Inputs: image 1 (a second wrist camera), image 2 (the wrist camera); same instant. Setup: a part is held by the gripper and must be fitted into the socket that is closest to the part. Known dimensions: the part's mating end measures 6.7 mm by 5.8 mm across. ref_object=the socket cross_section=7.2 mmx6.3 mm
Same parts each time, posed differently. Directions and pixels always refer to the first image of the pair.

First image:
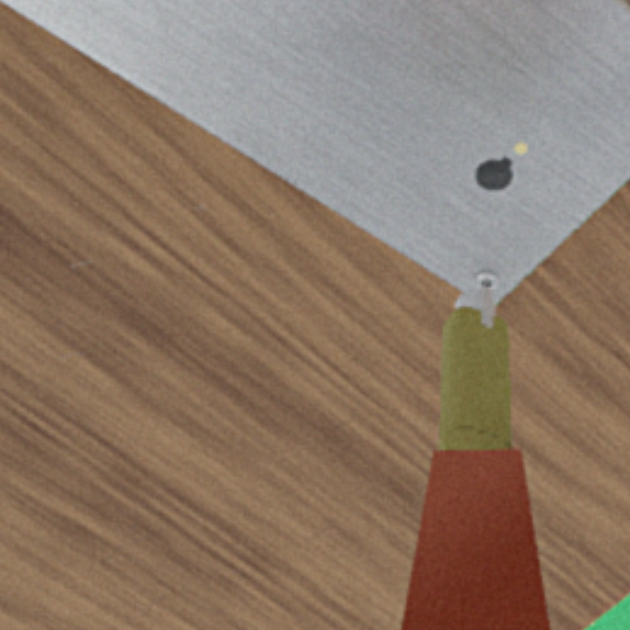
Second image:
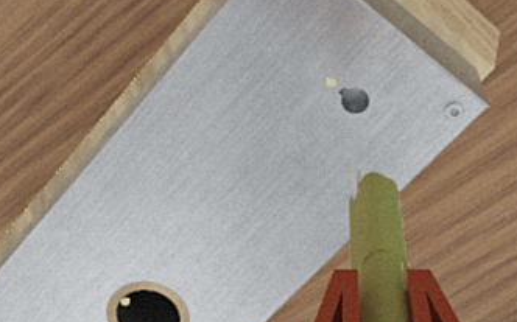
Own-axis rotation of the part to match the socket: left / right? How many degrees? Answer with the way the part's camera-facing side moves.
right, 12°

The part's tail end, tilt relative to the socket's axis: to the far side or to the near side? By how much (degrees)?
far side, 2°

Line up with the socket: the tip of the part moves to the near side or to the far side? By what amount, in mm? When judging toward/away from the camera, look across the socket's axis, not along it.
near side, 3.8 mm

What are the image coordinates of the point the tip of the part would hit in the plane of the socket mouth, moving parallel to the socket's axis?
(477, 194)

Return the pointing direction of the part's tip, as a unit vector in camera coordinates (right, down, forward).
[0.00, -0.65, 0.76]

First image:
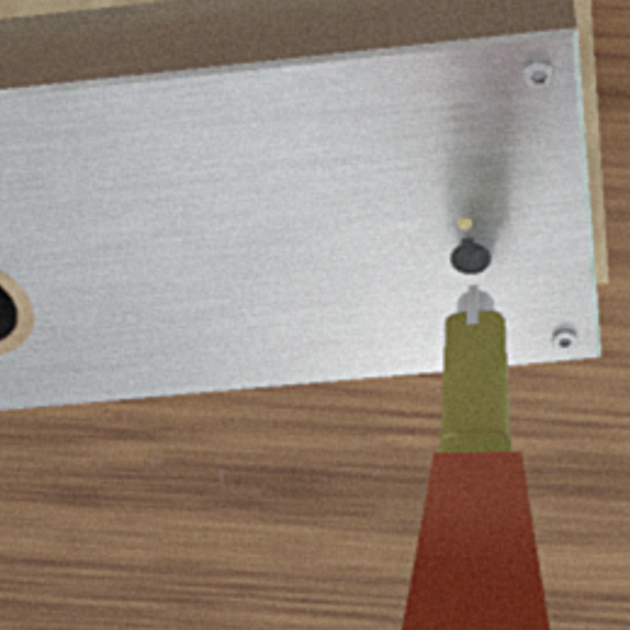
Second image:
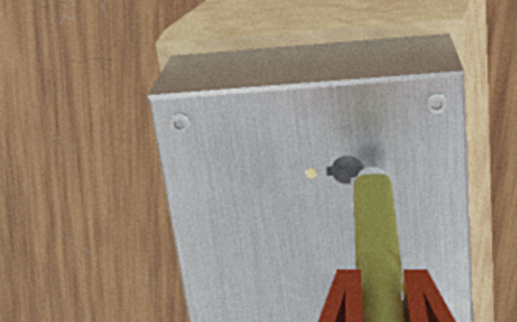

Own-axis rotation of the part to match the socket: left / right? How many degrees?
0°

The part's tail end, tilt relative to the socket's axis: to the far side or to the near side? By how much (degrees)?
0°

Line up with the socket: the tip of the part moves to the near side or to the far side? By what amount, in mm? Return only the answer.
near side, 4.5 mm

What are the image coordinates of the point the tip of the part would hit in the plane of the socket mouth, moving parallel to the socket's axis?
(475, 282)

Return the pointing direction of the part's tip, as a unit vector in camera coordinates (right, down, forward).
[0.00, -0.65, 0.76]

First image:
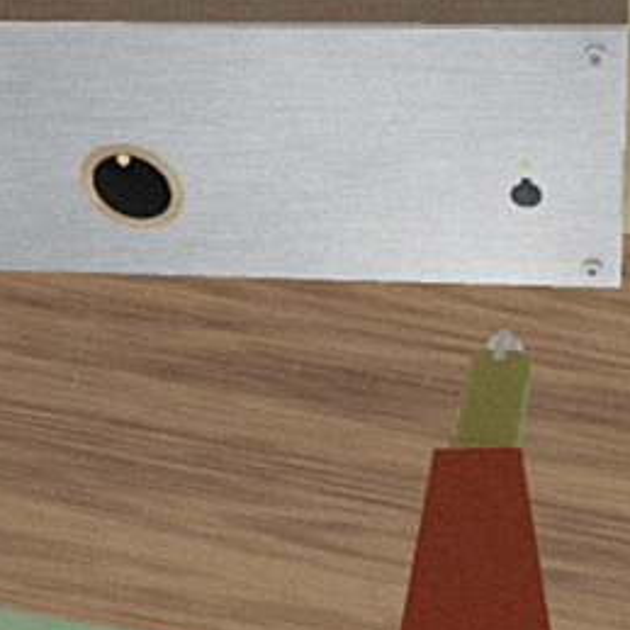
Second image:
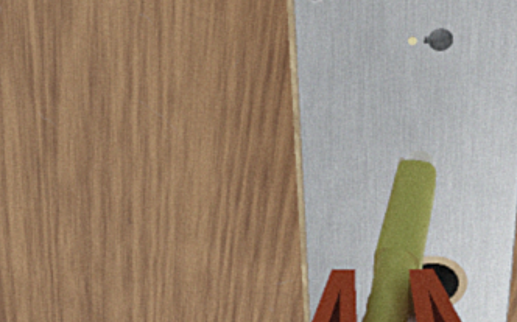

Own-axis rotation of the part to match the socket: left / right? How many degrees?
left, 1°

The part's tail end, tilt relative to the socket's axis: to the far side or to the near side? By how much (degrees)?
near side, 13°

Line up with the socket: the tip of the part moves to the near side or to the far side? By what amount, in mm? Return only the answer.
far side, 10.0 mm

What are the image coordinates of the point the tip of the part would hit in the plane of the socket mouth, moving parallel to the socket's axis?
(529, 151)

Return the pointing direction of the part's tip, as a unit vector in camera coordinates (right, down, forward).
[0.12, -0.46, 0.88]

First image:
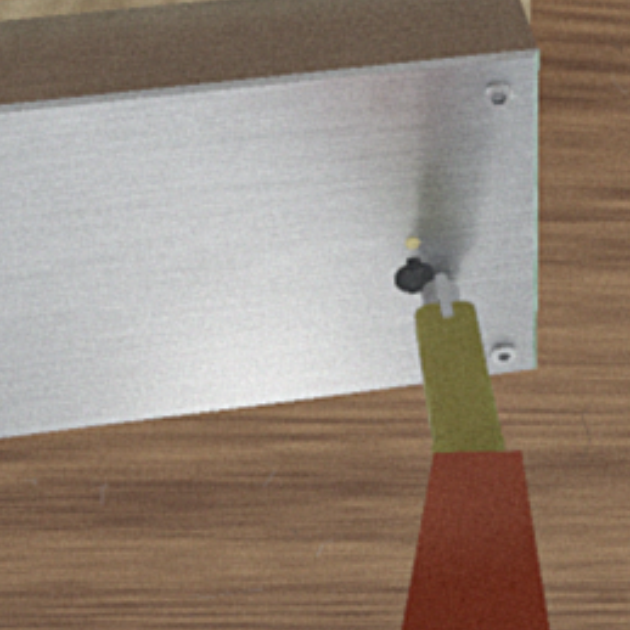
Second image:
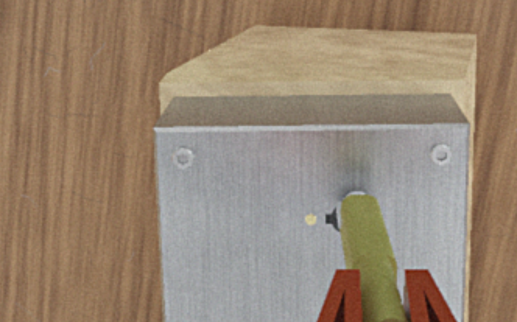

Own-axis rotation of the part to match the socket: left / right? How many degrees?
left, 2°

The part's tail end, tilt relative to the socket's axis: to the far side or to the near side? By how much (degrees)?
far side, 2°

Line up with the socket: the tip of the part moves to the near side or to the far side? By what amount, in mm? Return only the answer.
near side, 1.9 mm

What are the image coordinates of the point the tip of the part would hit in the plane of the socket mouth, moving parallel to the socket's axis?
(438, 283)

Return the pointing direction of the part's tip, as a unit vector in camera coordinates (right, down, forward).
[-0.15, -0.69, 0.71]

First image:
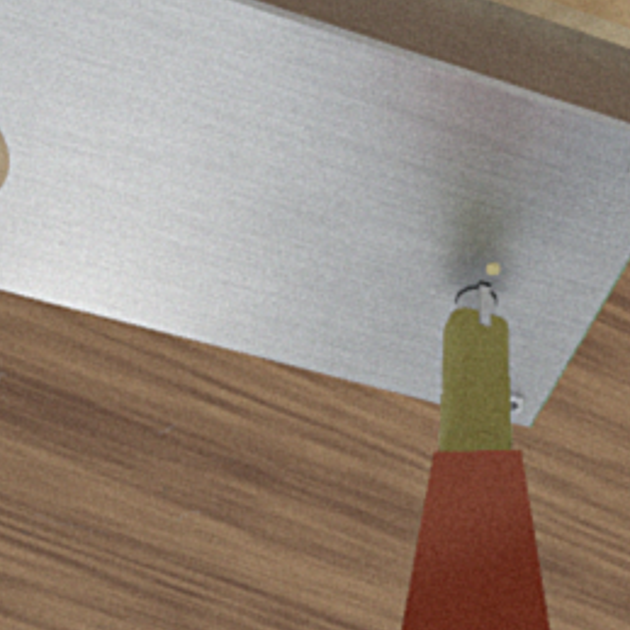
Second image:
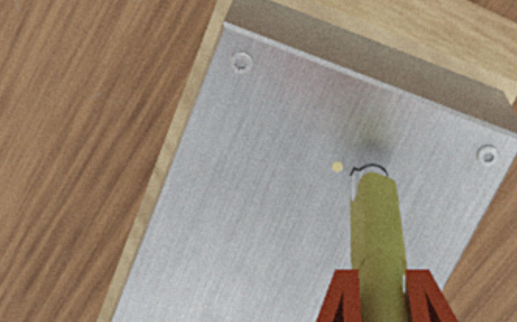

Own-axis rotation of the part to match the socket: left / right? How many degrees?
0°

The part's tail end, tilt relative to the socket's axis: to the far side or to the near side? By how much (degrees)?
0°

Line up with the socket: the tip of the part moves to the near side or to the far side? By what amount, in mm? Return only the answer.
0.0 mm

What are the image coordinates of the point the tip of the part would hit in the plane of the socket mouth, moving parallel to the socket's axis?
(476, 301)

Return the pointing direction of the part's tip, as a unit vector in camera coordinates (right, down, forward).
[0.00, -0.65, 0.76]

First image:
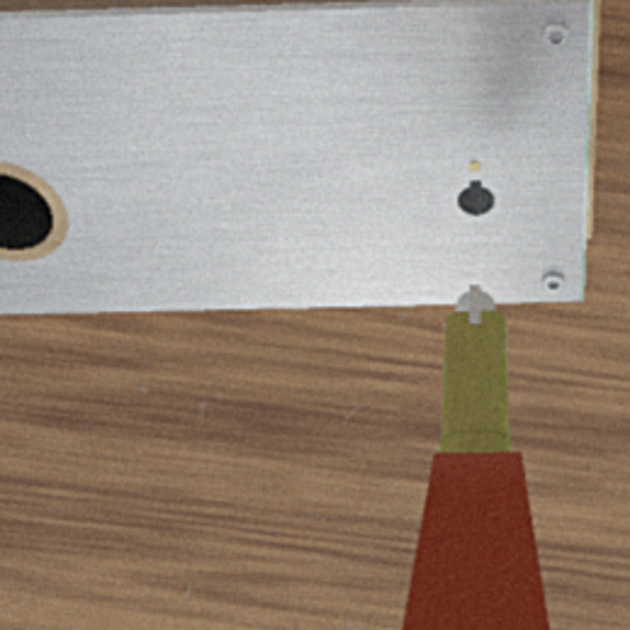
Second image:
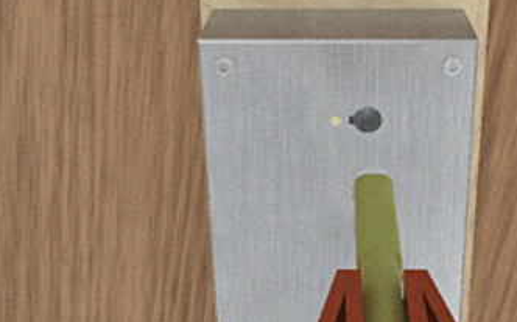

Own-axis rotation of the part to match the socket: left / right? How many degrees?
0°

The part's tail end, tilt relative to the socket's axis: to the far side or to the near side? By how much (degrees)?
0°

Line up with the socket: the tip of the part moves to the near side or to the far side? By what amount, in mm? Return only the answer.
0.0 mm

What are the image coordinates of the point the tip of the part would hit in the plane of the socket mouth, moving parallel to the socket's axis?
(476, 200)

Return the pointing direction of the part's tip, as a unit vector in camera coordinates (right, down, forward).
[0.00, -0.65, 0.76]
